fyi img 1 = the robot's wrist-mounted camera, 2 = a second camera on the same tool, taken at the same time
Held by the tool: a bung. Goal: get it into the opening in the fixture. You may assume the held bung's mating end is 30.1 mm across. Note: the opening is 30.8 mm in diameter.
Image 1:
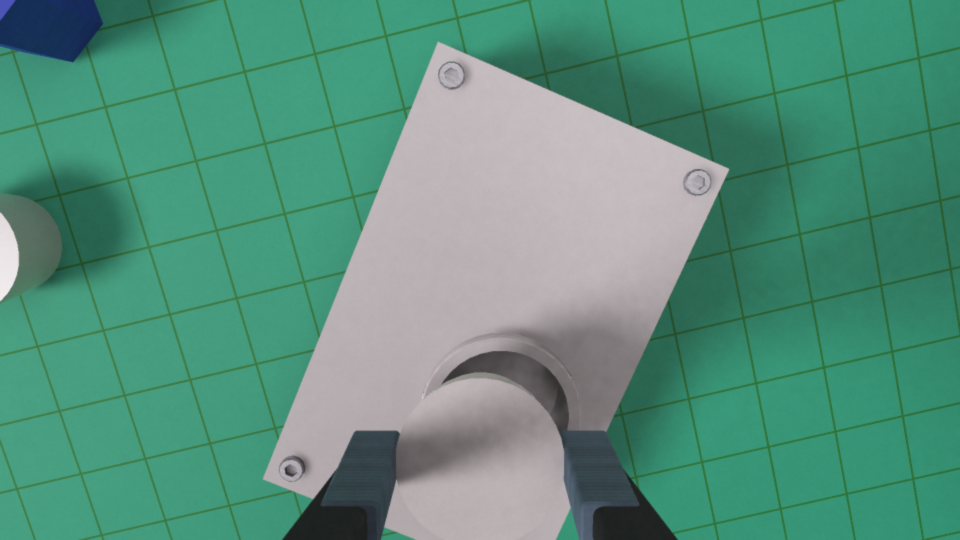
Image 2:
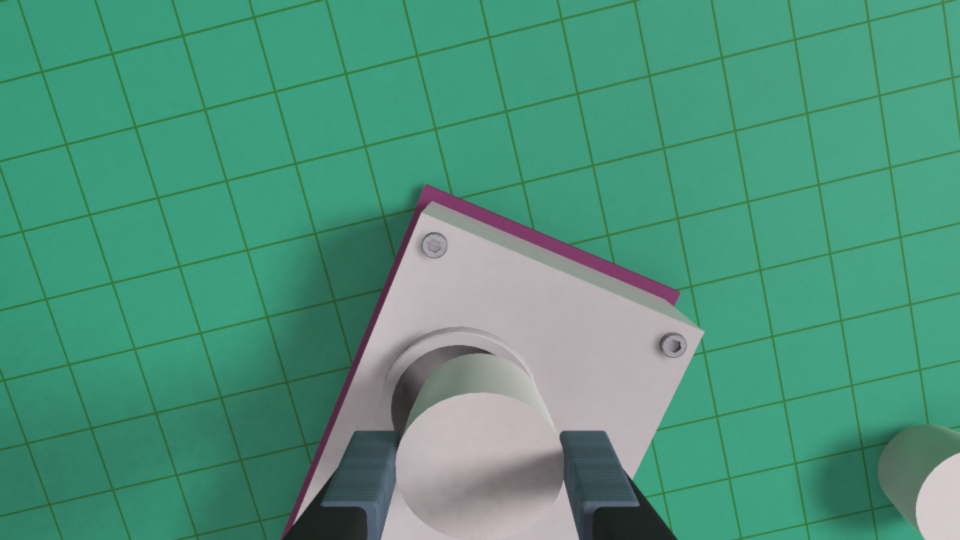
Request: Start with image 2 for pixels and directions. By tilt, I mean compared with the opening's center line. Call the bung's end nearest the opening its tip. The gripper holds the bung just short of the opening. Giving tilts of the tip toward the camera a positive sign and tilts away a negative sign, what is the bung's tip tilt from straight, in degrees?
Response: +8°
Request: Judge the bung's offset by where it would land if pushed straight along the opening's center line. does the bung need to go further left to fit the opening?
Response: yes
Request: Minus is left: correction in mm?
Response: -4.3 mm
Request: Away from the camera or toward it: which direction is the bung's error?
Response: Toward the camera.
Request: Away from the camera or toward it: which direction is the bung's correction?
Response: Away from the camera.
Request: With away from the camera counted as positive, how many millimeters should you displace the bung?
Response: 2.2 mm
